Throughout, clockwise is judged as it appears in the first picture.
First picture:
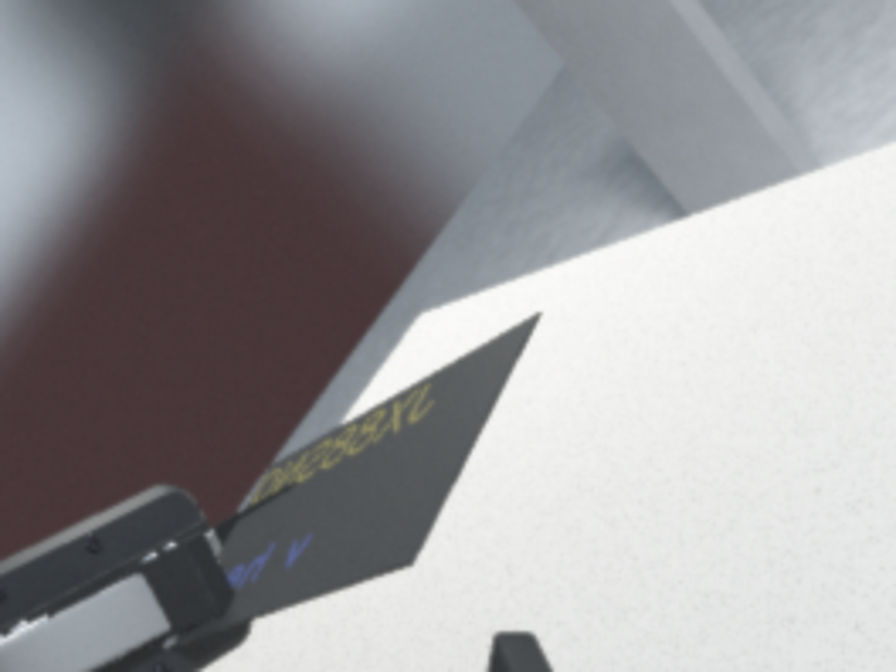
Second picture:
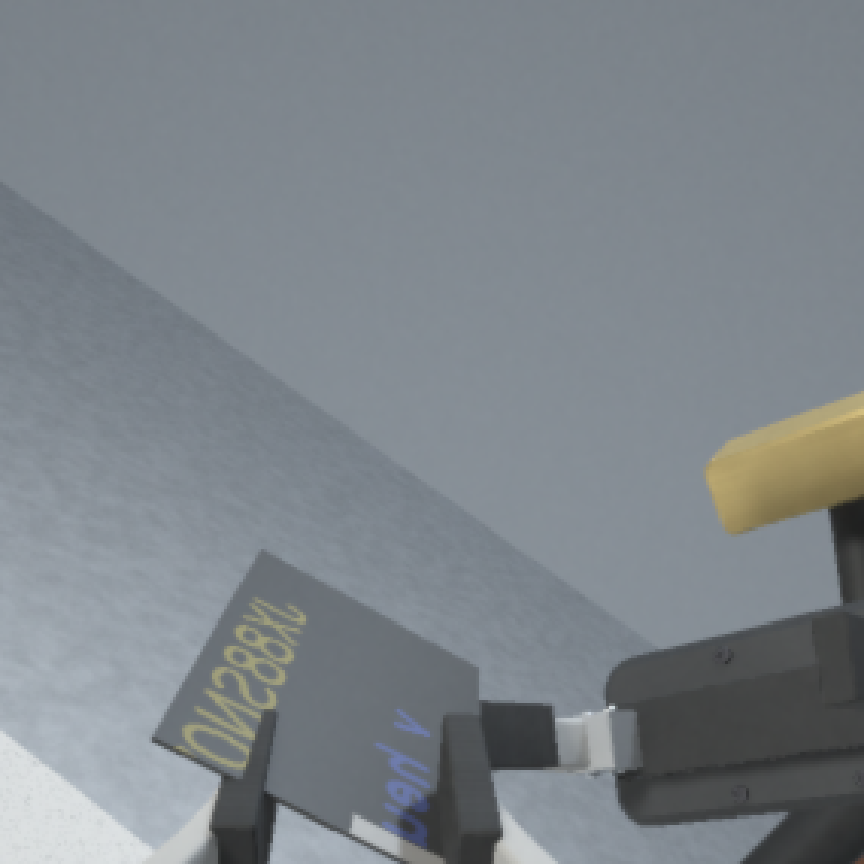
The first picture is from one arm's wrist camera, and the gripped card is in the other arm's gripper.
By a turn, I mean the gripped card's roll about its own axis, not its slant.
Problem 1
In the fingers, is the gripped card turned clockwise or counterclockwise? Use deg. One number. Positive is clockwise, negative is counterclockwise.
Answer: -27
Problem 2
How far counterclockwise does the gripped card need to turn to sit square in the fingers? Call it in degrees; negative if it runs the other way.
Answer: -27
